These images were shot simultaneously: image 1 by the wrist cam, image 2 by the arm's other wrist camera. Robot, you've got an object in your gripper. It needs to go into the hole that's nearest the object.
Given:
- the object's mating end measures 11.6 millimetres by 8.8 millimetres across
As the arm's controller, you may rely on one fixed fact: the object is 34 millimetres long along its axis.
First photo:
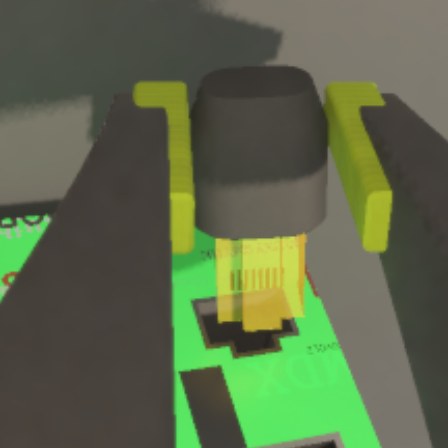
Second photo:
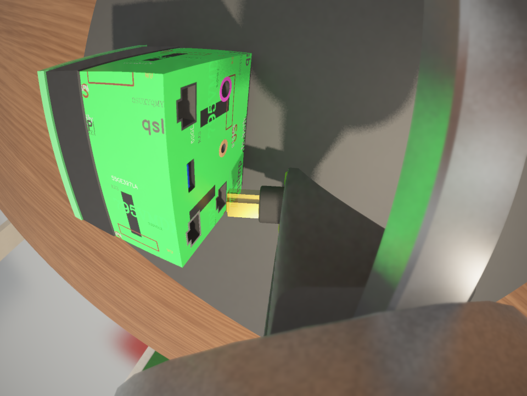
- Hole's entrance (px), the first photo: (245, 317)
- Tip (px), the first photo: (259, 306)
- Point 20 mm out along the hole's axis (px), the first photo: (267, 223)
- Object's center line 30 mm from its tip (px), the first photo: (257, 113)
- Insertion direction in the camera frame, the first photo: [-0.08, 0.76, 0.65]
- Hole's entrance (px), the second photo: (222, 197)
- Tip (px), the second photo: (228, 202)
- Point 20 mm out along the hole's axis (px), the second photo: (261, 209)
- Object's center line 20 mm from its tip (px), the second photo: (270, 204)
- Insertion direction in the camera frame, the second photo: [-0.93, -0.28, 0.22]
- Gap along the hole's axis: 3.6 mm
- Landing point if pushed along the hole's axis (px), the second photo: (221, 200)
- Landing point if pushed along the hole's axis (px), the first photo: (255, 321)
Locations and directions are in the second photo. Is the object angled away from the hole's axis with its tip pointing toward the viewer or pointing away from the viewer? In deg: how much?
Toward, 10°
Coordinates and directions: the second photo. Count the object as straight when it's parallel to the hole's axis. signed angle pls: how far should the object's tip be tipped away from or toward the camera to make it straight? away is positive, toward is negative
+10°
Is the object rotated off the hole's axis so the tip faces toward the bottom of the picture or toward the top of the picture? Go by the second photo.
Down
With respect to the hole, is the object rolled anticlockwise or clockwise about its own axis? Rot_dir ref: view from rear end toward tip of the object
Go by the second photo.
Clockwise
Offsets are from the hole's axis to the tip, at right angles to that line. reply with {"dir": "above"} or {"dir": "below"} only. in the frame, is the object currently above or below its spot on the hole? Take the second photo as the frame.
{"dir": "below"}
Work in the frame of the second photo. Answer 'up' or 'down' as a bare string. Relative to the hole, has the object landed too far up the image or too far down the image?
down
